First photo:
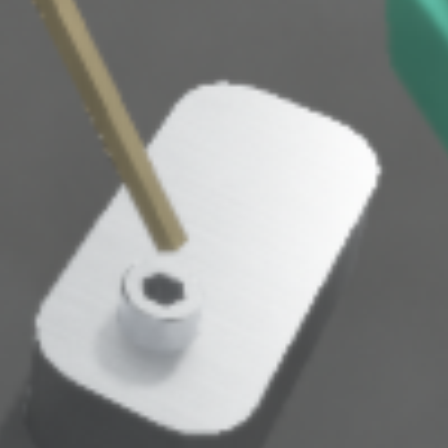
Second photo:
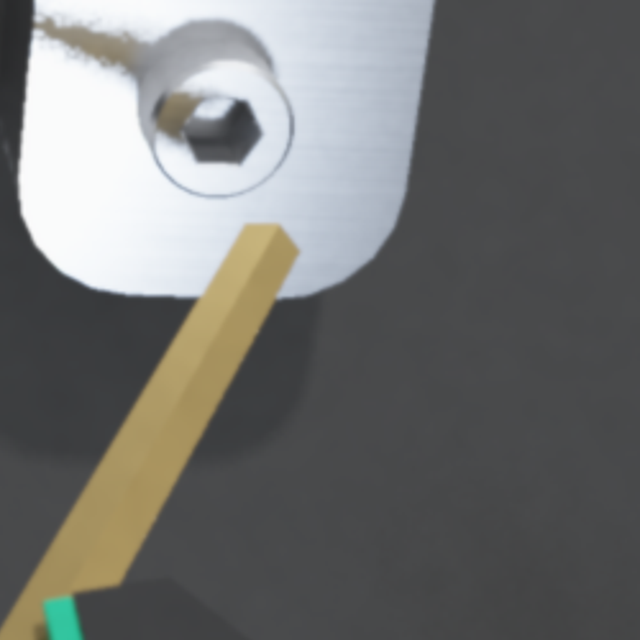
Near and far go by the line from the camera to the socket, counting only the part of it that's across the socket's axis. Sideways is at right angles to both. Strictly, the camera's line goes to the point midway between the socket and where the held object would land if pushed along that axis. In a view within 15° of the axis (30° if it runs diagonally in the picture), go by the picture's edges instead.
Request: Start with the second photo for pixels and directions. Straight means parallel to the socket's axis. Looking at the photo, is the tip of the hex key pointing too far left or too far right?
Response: It's pointing too far right.
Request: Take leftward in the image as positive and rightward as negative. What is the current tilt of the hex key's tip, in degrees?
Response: -26°
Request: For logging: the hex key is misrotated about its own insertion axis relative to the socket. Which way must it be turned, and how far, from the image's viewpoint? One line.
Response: clockwise 13 degrees
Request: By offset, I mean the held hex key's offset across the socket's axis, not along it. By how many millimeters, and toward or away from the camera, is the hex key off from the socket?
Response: 3.3 mm away from the camera.
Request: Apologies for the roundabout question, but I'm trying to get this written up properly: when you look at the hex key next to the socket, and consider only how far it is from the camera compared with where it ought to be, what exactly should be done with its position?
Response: Move it closer to the camera
